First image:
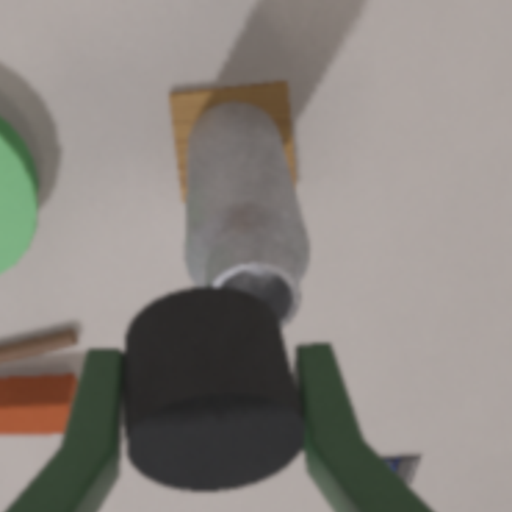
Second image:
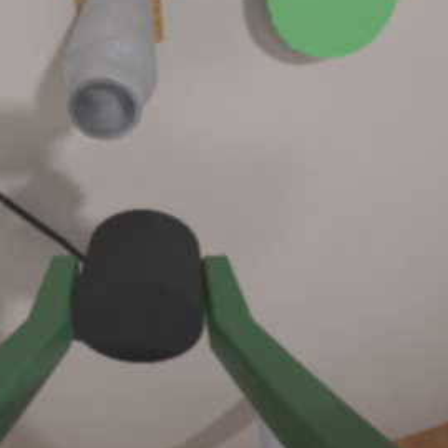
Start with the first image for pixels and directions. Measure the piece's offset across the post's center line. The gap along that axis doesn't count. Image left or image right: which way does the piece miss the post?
Image left

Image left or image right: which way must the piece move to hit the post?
Image right

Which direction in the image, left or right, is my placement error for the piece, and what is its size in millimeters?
Left, 10.1 mm

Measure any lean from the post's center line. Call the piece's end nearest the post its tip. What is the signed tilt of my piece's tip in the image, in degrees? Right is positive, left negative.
-4°

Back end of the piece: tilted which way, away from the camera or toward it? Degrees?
Away from the camera, 10°

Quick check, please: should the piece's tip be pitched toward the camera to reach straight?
No

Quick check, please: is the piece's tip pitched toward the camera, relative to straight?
Yes

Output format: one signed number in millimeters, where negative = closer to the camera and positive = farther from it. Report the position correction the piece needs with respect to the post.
17.8

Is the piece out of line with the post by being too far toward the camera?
Yes
